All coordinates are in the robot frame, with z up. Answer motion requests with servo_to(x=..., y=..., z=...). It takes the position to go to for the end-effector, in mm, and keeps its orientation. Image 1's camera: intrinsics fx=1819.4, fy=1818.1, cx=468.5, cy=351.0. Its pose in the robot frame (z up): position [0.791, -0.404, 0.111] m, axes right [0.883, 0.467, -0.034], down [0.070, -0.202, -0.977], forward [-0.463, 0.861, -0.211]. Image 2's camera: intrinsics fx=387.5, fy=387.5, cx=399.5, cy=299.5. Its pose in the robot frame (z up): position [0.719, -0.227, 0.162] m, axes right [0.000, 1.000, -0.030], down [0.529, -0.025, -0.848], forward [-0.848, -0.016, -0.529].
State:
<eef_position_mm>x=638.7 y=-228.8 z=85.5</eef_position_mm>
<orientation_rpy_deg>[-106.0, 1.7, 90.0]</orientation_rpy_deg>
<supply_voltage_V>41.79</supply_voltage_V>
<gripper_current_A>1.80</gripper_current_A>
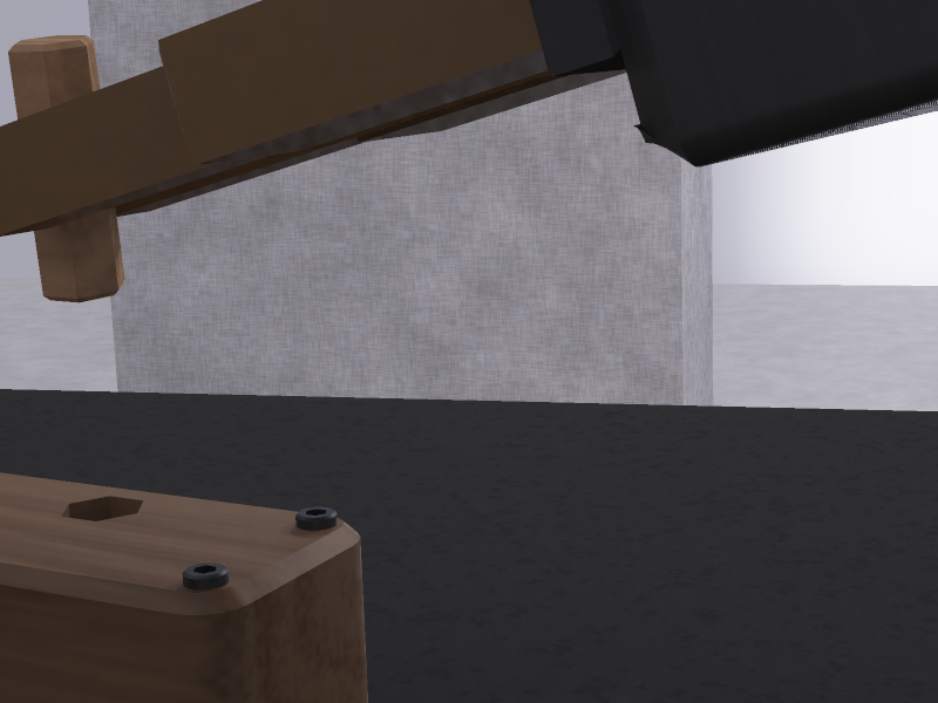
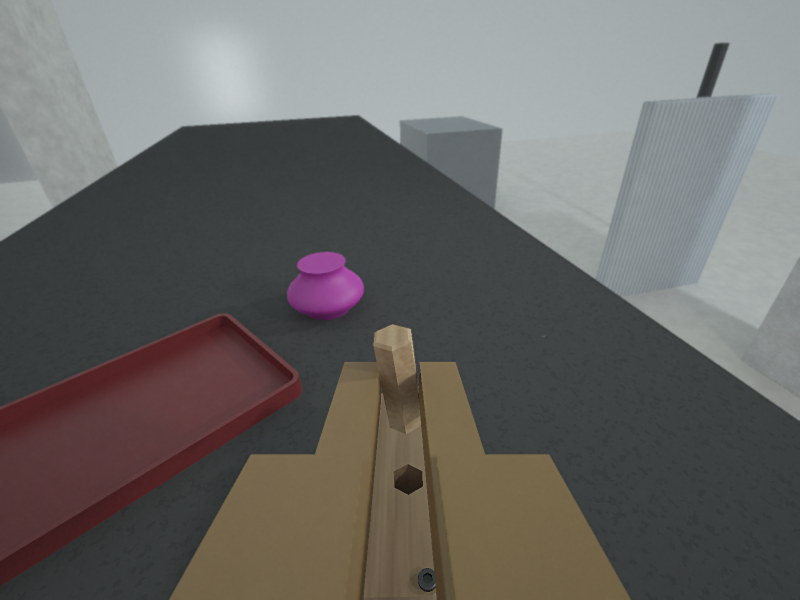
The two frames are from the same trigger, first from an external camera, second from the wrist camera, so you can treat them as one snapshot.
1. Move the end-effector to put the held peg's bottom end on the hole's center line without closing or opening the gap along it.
servo_to(x=638.8, y=-228.8, z=85.5)
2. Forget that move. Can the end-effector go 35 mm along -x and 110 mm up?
servo_to(x=603.7, y=-228.8, z=195.5)
